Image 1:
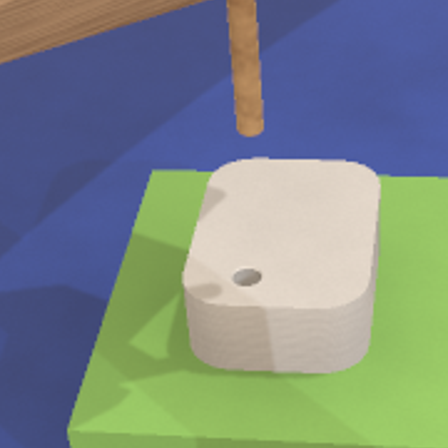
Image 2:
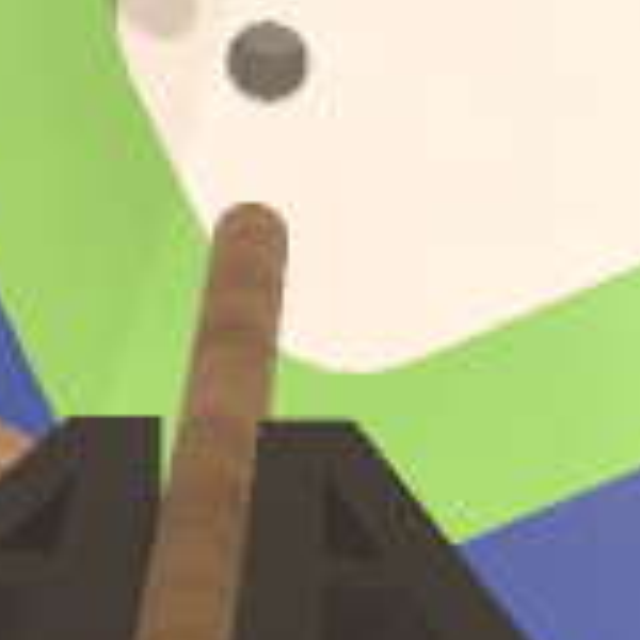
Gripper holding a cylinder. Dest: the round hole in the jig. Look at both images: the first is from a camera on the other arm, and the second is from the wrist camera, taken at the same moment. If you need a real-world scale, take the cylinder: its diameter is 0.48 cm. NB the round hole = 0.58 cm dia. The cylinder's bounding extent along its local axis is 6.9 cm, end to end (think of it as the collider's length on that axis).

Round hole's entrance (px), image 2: (267, 62)
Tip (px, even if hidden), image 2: (251, 237)
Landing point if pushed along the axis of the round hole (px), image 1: (261, 280)
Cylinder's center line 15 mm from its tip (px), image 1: (244, 52)
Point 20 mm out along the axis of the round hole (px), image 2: (256, 132)

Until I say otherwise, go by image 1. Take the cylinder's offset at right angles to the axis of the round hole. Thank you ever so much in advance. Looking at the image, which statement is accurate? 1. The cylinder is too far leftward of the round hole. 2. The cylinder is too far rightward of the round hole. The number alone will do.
2
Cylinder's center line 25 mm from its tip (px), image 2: (232, 365)
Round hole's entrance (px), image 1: (246, 276)
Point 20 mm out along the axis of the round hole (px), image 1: (239, 190)

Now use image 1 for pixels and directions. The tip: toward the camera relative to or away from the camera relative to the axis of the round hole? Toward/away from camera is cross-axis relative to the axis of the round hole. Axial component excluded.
Toward

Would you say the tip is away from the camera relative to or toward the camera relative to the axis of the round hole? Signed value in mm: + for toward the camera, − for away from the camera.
2
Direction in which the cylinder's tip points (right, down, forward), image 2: [0.07, -0.15, 0.99]
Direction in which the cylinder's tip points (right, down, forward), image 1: [0.05, 0.68, 0.73]
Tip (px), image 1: (250, 130)
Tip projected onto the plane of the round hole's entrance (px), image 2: (270, 106)
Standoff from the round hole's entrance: 33 mm
